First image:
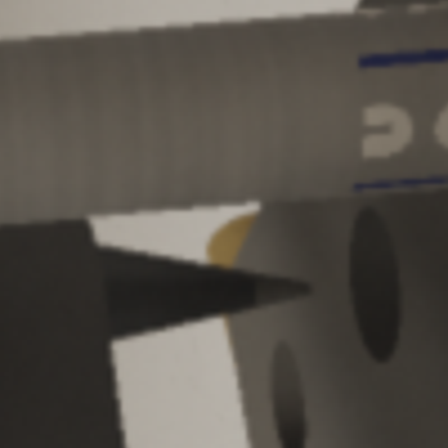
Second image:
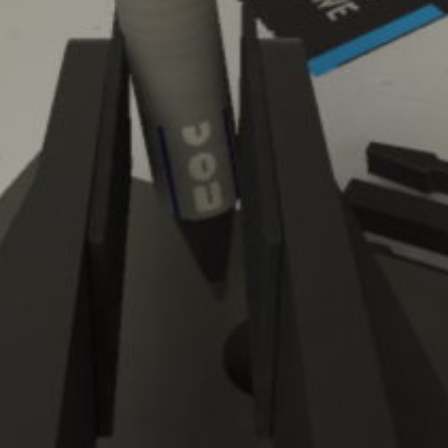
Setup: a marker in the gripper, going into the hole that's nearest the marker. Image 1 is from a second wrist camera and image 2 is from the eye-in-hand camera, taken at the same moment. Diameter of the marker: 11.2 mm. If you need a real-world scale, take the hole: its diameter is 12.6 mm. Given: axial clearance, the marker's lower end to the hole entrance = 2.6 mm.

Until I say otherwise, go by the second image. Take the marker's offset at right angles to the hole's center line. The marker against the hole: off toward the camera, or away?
away

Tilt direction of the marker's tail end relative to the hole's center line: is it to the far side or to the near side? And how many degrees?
far side, 3 degrees

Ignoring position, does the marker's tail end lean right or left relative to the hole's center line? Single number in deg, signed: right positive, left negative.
2
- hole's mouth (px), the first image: (373, 284)
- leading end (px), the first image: (309, 289)
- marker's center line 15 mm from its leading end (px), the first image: (133, 293)
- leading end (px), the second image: (220, 298)
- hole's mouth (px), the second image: (271, 353)
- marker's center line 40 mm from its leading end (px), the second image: (175, 54)
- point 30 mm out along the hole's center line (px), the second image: (237, 188)
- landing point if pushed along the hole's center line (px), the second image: (223, 311)
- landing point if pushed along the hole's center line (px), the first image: (339, 286)

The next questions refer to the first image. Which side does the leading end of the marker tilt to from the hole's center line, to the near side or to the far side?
near side

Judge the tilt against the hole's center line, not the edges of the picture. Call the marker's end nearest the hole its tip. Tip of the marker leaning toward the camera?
Yes
